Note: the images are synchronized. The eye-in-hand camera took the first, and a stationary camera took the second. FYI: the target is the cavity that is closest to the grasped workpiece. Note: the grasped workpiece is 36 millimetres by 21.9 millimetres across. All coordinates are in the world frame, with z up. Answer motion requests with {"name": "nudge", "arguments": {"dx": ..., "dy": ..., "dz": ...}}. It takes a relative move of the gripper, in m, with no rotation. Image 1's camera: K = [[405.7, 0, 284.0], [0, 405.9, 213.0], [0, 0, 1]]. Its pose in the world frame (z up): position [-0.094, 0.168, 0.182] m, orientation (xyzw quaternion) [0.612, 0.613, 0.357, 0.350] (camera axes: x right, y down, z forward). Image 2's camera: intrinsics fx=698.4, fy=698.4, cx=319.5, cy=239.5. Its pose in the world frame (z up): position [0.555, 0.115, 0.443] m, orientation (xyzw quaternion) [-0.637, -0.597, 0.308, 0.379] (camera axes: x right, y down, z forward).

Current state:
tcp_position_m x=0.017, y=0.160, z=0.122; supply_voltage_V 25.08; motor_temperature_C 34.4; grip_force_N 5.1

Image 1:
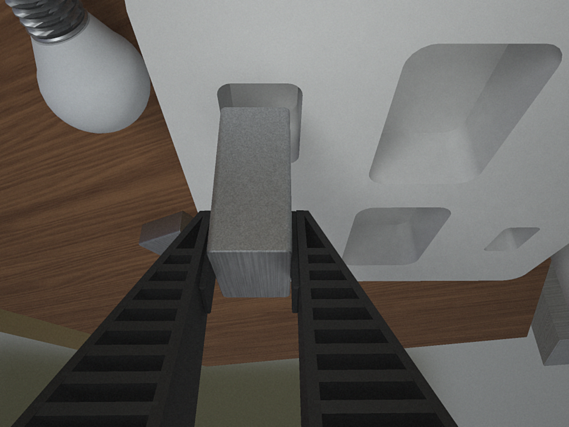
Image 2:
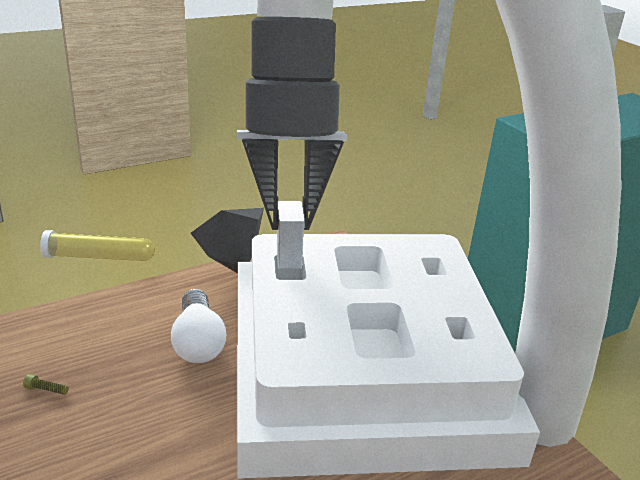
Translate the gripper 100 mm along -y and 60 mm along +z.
{"name": "nudge", "arguments": {"dx": 0.000, "dy": -0.100, "dz": 0.060}}
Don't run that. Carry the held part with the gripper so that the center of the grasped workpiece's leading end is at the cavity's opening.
{"name": "nudge", "arguments": {"dx": 0.002, "dy": 0.001, "dz": -0.009}}
